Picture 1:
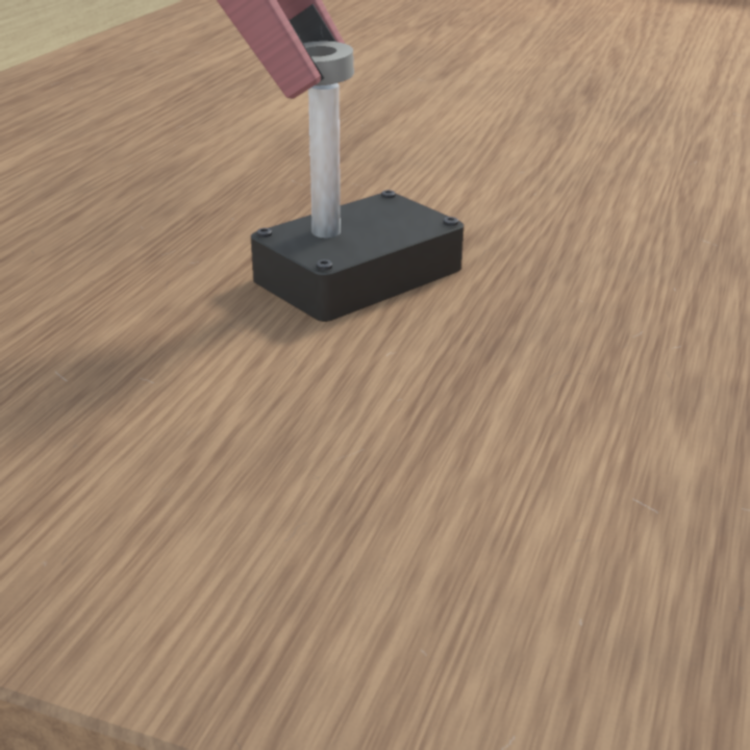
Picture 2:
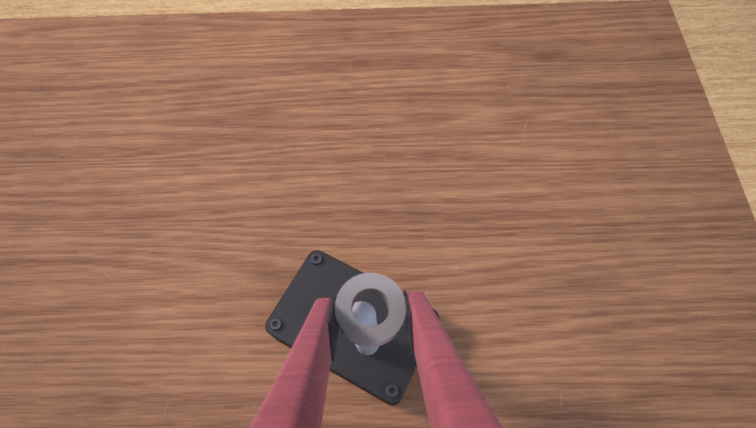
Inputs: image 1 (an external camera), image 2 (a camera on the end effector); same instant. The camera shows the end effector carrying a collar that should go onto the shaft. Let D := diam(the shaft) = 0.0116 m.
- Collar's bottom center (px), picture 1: (320, 75)
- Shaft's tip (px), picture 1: (323, 85)
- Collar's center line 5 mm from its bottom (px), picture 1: (319, 61)
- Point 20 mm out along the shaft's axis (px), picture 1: (322, 31)
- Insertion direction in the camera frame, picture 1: [-0.01, 0.85, 0.52]
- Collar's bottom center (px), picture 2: (370, 312)
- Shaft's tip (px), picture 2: (361, 316)
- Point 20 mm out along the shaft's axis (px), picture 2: (357, 302)
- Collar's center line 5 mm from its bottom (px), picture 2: (370, 309)
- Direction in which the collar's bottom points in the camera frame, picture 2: [-0.03, 0.40, 0.91]
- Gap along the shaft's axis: 4.9 mm
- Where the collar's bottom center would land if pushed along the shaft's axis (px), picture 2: (370, 315)
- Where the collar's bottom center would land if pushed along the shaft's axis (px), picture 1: (320, 88)
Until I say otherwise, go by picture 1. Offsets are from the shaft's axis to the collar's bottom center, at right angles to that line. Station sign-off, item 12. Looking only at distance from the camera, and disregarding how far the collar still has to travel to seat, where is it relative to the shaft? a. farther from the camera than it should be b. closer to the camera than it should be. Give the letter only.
b
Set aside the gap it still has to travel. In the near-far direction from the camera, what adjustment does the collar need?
Move it farther from the camera.
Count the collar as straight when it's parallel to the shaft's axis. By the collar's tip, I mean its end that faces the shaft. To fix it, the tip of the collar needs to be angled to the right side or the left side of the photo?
It needs to be angled to the left side.
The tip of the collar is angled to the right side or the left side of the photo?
It is angled to the right side.
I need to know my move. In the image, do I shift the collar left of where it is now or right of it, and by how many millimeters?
Right of it, 1.2 mm
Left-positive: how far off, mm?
1.2 mm
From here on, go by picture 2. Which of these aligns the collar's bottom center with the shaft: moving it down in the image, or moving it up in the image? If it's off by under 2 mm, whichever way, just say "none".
none
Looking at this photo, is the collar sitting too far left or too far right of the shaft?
It's sitting too far right.
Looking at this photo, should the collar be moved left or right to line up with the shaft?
It should be moved left.
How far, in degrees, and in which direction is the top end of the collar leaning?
3° to the right
